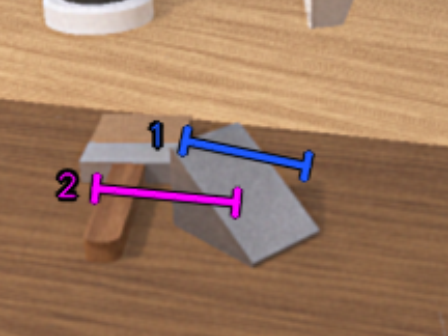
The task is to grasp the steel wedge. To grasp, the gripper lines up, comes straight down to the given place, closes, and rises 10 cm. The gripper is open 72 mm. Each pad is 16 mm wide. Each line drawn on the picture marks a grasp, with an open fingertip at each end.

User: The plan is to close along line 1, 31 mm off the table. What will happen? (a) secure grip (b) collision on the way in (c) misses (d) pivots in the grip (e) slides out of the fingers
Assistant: e
